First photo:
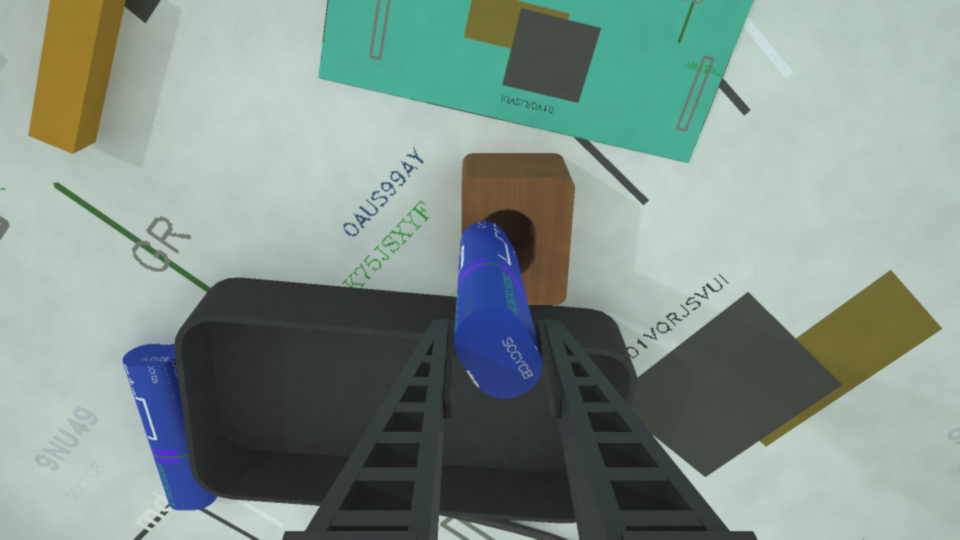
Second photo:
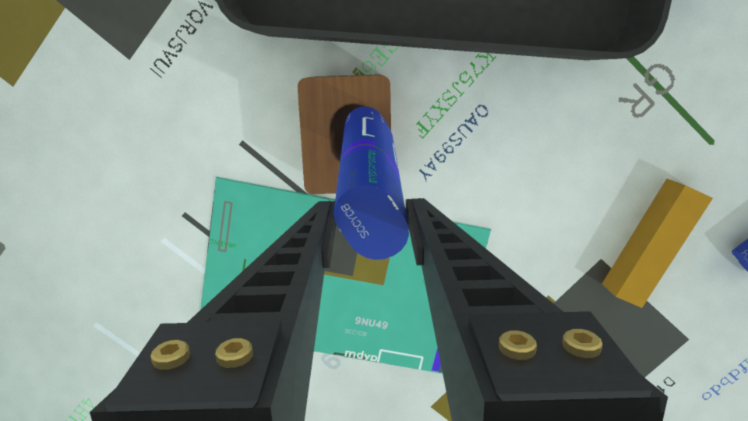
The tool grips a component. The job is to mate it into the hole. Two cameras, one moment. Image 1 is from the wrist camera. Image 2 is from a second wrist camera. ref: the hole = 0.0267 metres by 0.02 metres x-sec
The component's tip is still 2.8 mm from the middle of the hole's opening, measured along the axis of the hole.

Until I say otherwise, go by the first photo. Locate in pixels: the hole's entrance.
(506, 245)
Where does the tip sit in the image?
(488, 252)
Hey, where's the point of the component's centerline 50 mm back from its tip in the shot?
(493, 301)
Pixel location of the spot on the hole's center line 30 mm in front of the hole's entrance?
(511, 285)
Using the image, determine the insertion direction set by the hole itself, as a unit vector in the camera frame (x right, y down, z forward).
[0.00, -0.46, 0.89]
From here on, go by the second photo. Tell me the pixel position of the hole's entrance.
(353, 135)
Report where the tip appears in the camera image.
(369, 132)
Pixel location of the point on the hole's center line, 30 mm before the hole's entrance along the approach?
(351, 146)
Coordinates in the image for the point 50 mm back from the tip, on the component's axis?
(370, 176)
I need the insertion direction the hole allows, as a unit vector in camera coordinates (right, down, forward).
[0.00, -0.27, 0.96]
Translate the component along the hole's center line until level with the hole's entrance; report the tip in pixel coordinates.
(369, 131)
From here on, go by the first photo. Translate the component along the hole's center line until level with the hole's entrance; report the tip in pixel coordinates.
(488, 249)
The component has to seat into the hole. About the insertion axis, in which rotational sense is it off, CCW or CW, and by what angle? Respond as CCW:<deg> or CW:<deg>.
CCW:30
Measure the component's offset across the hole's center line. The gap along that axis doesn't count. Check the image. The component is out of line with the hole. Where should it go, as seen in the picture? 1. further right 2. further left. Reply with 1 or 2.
1
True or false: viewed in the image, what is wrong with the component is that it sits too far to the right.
False
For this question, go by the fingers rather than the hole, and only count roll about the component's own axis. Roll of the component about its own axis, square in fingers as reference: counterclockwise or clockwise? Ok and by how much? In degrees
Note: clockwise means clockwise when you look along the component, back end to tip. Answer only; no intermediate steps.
counterclockwise, 30°
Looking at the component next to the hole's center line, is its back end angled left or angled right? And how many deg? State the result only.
right, 1°
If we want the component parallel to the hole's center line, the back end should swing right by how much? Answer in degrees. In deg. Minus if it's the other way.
-1
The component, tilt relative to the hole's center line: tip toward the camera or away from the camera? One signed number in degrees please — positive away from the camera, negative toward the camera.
+10
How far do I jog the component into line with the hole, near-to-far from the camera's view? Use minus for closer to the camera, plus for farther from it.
-0.8 mm
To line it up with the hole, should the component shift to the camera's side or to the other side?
the camera's side
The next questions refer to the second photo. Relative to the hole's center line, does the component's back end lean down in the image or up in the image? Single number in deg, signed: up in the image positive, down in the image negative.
-10
